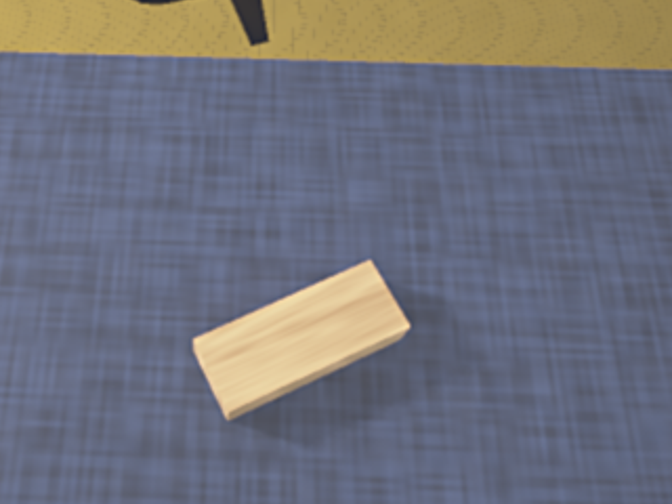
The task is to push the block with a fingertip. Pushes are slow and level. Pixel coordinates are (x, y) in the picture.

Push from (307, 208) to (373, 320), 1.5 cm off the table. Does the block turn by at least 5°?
Yes.
